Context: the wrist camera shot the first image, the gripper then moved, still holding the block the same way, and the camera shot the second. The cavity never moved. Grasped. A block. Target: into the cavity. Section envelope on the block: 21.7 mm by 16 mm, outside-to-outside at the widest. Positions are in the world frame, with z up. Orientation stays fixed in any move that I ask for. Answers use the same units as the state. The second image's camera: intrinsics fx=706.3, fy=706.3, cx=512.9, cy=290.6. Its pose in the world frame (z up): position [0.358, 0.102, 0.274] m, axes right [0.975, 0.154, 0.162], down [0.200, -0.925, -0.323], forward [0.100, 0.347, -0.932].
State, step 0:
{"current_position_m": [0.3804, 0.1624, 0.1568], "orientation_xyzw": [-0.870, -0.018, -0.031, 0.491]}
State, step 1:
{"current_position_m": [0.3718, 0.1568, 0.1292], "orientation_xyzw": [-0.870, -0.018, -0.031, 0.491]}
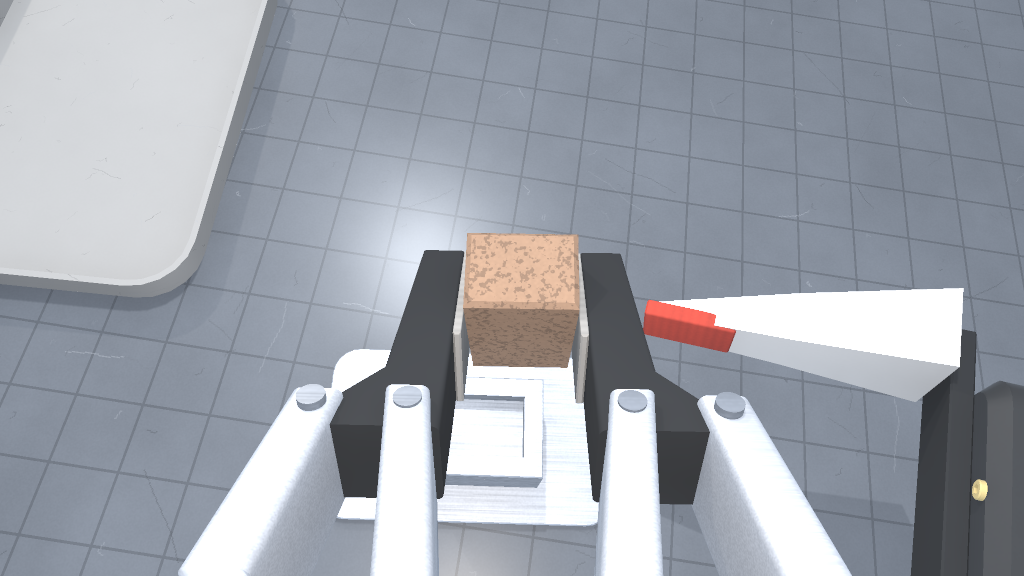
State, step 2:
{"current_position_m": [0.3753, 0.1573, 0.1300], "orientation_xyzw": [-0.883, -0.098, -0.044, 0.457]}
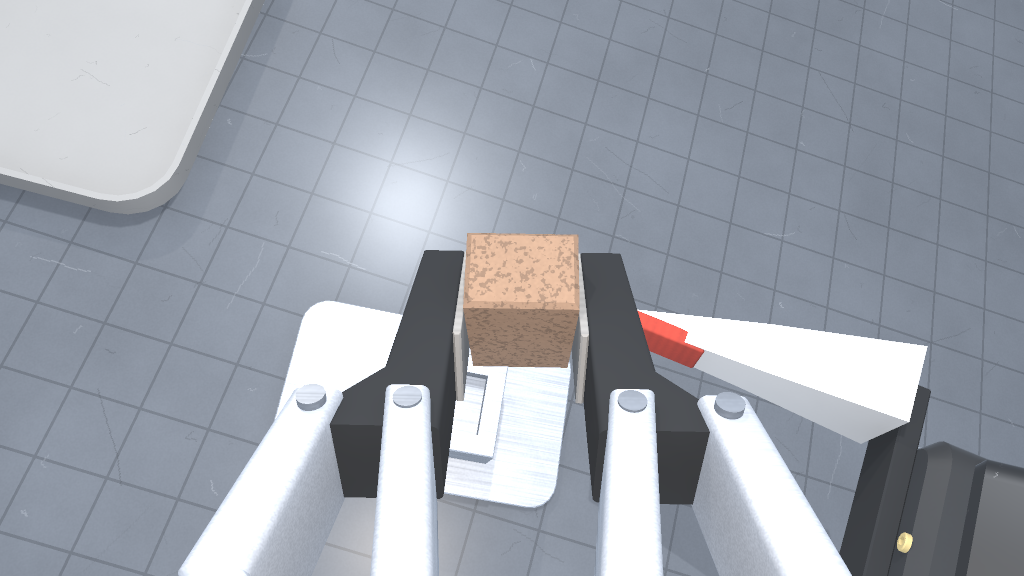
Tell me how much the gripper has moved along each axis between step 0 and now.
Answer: [-0.0051, -0.0051, -0.0268]

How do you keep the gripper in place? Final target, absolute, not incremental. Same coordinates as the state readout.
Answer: [0.3753, 0.1573, 0.1300]
